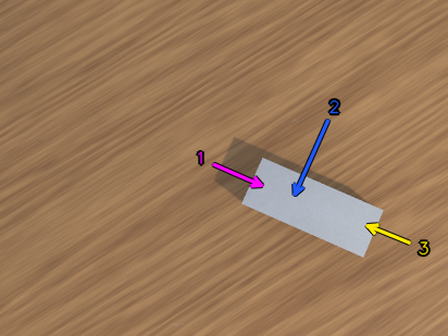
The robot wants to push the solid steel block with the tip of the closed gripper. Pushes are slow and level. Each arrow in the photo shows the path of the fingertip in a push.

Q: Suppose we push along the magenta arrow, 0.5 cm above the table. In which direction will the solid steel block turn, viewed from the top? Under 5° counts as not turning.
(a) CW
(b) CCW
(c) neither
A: c
